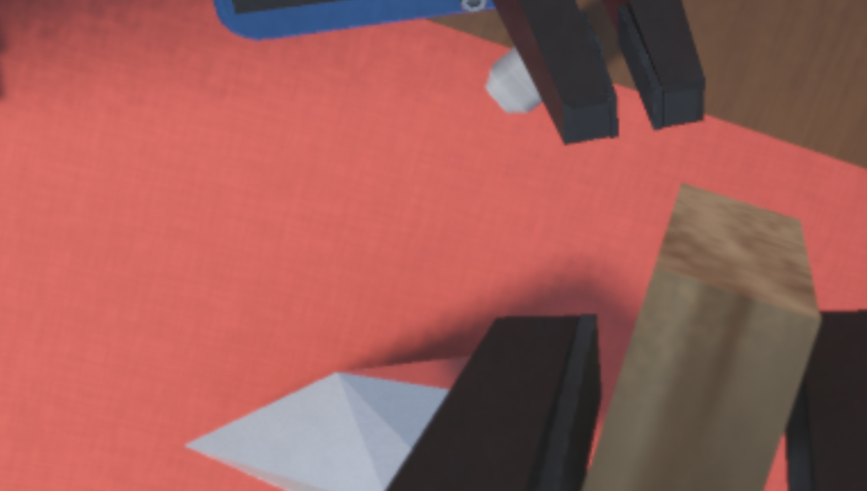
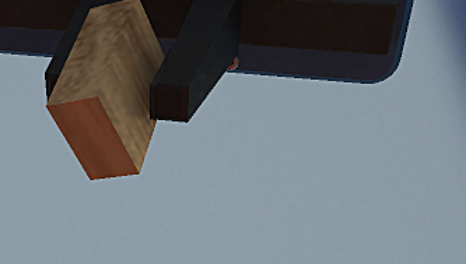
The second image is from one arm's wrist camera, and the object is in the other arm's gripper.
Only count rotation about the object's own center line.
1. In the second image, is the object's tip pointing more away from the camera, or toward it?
toward
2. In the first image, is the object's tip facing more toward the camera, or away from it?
away
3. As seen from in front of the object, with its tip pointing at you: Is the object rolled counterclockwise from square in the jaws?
yes
